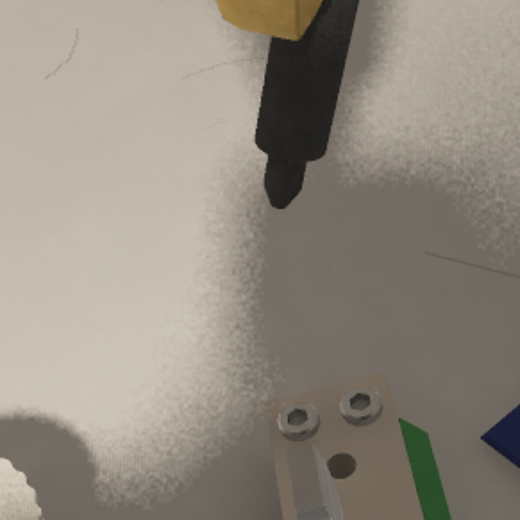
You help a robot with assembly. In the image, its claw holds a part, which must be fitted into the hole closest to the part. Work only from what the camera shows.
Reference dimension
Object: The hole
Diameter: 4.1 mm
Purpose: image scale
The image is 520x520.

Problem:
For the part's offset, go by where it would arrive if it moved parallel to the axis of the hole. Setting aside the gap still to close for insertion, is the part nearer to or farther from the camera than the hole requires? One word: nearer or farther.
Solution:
nearer
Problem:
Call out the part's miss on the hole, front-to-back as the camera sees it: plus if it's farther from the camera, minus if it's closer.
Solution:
-2.2 mm
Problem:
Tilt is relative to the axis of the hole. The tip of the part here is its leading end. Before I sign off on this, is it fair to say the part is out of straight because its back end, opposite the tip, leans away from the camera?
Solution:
Yes
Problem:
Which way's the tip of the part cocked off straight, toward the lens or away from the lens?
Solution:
Toward
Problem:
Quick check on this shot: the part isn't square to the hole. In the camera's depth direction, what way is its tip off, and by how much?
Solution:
Toward the camera, 7°
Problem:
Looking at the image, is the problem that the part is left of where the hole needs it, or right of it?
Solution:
It's right of it.
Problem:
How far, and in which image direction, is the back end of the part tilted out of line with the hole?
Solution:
25° to the right
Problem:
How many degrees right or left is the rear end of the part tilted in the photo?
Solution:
25° right.
